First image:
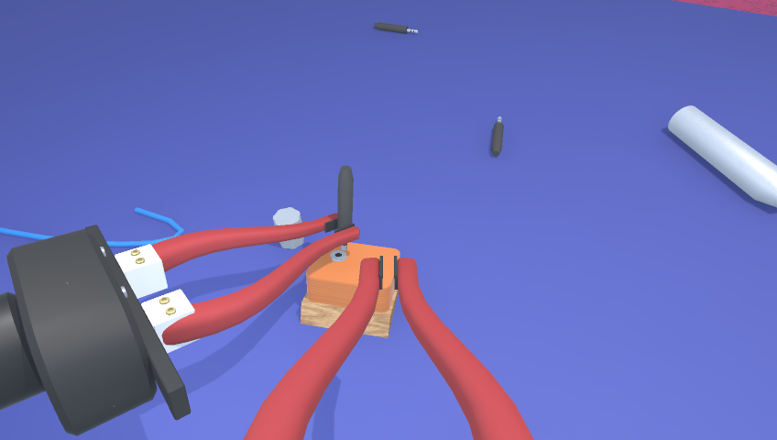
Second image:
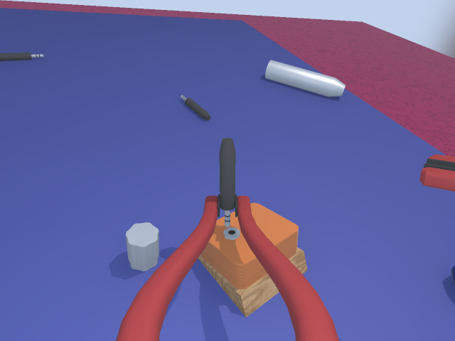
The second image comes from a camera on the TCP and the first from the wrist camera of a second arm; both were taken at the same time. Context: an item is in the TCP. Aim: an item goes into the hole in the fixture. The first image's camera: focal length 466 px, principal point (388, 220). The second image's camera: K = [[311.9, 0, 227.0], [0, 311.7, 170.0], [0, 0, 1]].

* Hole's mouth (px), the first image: (338, 254)
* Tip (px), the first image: (344, 249)
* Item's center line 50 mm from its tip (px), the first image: (345, 177)
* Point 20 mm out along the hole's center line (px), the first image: (338, 226)
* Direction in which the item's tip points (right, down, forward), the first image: [-0.07, 0.85, 0.52]
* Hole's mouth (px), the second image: (231, 232)
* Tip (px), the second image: (227, 226)
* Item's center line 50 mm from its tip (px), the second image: (227, 149)
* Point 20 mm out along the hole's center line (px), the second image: (230, 203)
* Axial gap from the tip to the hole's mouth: 0.2 mm
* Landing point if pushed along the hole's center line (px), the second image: (227, 226)
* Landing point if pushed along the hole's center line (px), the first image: (344, 249)

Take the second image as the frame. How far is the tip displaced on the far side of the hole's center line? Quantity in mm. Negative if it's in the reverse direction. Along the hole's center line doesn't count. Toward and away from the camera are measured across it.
6.1

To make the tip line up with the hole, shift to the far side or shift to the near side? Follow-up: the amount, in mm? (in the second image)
Near side, 6.1 mm

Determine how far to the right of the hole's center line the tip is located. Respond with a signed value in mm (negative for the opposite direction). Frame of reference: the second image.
-2.4

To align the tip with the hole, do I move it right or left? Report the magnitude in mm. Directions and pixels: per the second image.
Right, 2.4 mm
